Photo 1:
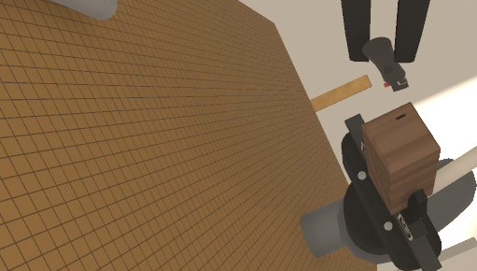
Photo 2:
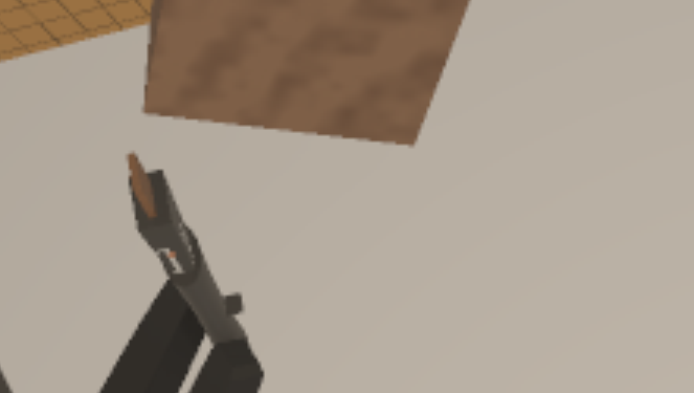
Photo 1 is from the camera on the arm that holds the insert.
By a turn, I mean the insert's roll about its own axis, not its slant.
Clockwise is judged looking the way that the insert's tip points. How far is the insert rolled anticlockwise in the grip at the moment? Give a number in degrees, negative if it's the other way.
18.4

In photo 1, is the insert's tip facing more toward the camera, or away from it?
away

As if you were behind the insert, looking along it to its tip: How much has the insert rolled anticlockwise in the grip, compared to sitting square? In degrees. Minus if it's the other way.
18.4

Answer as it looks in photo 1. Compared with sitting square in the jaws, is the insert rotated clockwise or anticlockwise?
anticlockwise

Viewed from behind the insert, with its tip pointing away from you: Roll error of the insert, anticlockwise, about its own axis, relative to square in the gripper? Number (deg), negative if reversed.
18.4
